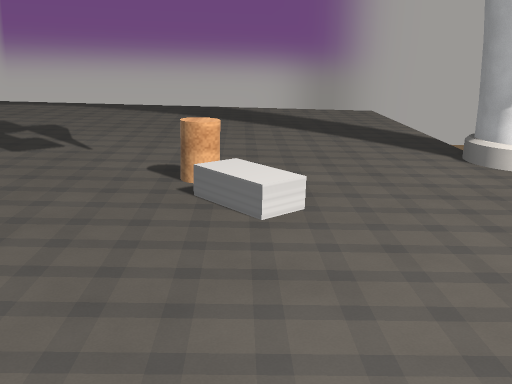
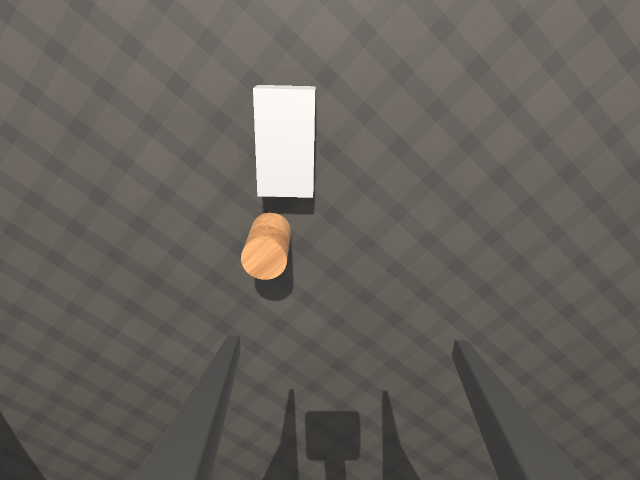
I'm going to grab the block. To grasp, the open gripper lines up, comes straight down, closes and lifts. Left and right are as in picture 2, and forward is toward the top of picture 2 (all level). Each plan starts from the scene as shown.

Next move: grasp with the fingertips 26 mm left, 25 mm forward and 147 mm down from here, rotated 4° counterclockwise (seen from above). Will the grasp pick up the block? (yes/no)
yes

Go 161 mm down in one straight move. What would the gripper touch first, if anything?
The block

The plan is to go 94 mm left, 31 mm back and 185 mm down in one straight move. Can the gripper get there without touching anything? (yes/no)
no

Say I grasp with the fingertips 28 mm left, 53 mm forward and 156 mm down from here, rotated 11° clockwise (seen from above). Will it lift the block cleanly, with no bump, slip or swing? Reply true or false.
true

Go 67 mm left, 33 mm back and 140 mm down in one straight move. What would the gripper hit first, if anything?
The cylinder

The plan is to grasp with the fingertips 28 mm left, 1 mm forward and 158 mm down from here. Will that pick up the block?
Yes.

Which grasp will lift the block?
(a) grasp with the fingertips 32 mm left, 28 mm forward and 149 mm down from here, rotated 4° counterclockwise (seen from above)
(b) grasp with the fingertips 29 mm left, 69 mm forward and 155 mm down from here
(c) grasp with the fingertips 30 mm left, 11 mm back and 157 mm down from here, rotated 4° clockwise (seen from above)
(a)

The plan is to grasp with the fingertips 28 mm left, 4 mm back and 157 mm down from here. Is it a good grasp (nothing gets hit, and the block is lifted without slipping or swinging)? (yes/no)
yes
